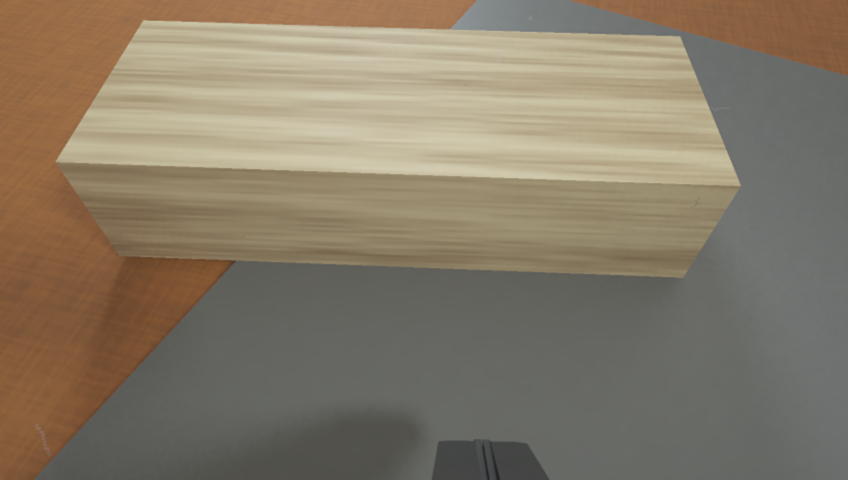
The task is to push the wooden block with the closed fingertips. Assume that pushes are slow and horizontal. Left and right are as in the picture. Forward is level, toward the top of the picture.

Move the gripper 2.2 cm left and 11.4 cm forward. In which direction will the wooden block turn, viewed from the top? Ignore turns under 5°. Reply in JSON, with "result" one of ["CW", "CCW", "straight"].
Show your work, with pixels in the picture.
The push goes from (481, 451) to (383, 60).
In the picture, it goes mostly up.
The center of mass is at (403, 144). Projected to the push's height, it's at (403, 127).
The push's line passes through the center of mass.
Pushing up, through the center of mass, slides it with almost no turn.
Answer: {"result": "straight"}
